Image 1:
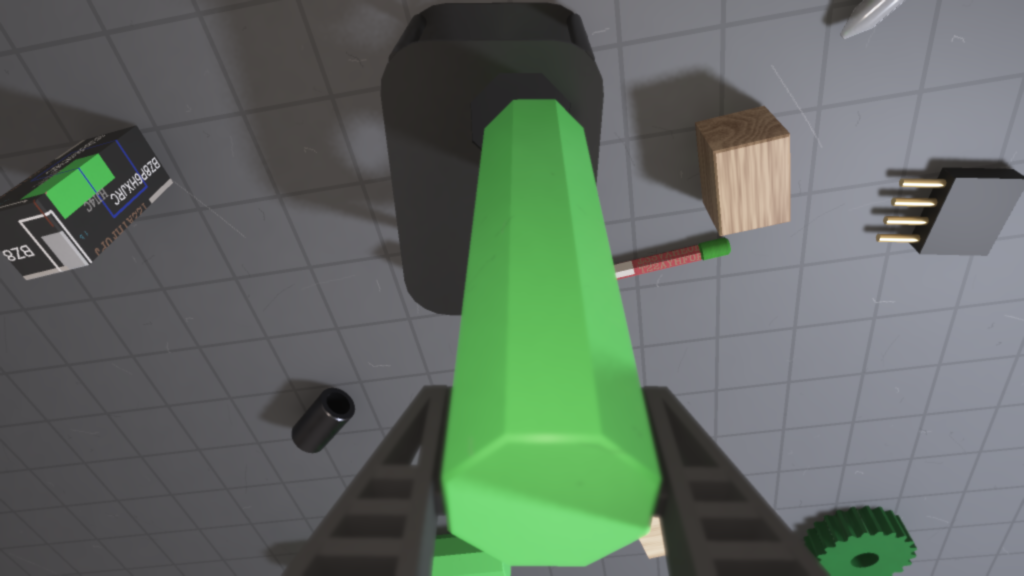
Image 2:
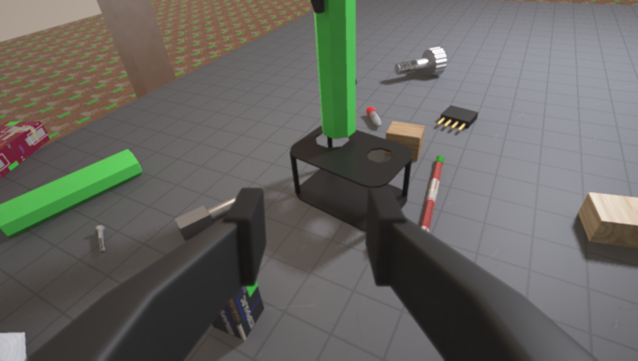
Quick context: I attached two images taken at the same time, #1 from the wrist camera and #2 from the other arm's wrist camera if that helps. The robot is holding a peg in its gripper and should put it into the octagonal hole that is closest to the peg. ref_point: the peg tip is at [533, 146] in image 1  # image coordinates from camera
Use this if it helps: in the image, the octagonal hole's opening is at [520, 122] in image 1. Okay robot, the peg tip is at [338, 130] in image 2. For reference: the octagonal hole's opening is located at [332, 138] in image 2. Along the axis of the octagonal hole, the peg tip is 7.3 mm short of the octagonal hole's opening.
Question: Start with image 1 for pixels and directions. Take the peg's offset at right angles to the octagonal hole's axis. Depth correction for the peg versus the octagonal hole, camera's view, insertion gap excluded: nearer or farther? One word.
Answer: nearer
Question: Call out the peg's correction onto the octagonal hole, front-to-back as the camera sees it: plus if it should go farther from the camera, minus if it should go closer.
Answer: -4.2 mm
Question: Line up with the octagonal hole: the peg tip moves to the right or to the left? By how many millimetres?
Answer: left, 3.5 mm
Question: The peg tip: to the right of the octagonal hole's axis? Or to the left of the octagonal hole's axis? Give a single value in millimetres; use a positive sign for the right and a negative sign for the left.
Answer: 3.5
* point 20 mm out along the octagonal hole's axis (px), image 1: [520, 151]
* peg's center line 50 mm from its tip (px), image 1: [537, 239]
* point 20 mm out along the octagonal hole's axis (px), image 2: [331, 117]
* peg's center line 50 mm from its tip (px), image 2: [336, 73]
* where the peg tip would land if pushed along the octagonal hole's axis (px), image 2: [338, 137]
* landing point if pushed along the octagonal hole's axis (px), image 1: [533, 136]
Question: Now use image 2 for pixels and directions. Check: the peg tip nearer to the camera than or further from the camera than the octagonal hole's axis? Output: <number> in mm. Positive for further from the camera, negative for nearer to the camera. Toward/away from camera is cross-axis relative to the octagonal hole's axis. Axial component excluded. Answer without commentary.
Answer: 0.4
